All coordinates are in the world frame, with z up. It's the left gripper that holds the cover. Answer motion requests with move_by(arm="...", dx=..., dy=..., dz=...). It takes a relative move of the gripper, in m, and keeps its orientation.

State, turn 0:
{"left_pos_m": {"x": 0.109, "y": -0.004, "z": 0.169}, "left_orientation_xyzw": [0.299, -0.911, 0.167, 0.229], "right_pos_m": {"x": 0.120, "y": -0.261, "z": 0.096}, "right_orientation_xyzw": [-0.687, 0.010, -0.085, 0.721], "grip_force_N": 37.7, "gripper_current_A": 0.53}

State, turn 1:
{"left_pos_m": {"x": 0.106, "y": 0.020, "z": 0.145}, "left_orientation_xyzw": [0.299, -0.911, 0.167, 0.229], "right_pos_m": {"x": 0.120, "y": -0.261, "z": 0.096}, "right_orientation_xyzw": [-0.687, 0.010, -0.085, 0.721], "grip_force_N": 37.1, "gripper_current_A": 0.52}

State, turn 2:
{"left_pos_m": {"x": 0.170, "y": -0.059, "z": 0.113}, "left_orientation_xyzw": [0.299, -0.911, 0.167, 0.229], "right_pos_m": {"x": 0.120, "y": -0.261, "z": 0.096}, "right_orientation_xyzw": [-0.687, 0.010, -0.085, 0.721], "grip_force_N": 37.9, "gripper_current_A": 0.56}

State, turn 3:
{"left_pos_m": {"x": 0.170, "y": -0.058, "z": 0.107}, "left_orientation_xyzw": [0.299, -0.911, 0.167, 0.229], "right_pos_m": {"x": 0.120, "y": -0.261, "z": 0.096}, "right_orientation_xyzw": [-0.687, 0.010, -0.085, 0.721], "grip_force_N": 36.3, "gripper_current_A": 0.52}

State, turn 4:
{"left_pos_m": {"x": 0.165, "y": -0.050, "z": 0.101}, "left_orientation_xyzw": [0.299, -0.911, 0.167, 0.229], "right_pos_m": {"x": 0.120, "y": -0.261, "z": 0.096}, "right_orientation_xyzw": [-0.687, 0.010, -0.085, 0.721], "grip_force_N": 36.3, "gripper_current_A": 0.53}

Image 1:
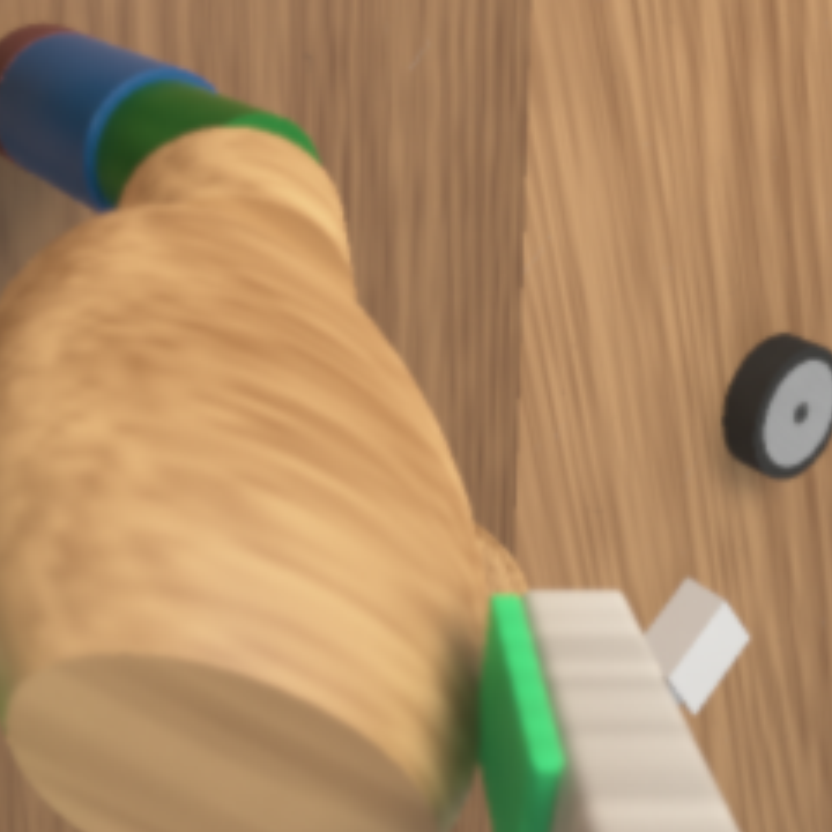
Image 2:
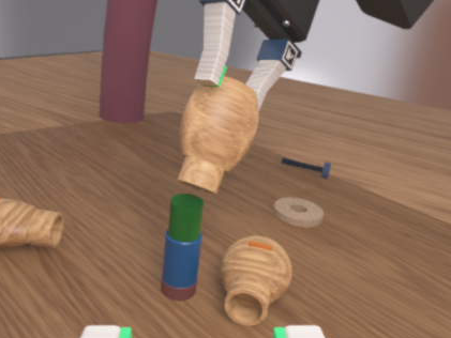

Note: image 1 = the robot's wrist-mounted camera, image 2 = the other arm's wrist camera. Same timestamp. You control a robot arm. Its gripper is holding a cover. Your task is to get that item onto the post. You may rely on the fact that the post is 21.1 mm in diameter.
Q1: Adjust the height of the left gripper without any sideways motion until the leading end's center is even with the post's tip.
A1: move_by(arm="left", dx=0.000, dy=0.000, dz=-0.007)
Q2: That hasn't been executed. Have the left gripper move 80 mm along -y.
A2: move_by(arm="left", dx=0.000, dy=-0.080, dz=0.000)
